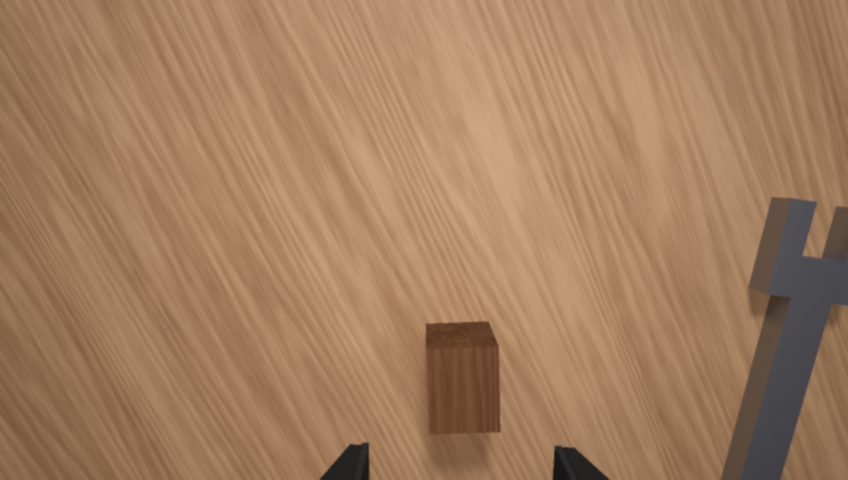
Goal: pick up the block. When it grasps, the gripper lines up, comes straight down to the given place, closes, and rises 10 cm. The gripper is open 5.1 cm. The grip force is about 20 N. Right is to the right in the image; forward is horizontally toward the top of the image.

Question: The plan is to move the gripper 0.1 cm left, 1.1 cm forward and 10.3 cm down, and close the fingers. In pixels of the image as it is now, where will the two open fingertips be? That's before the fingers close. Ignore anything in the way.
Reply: (394, 311) and (494, 312)

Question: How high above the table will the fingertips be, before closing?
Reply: 2.4 cm

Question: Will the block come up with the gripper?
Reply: No.

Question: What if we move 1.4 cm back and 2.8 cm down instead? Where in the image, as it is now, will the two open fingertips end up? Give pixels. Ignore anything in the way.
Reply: (381, 449) and (528, 451)

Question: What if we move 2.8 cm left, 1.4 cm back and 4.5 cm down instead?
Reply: (313, 421) and (444, 423)
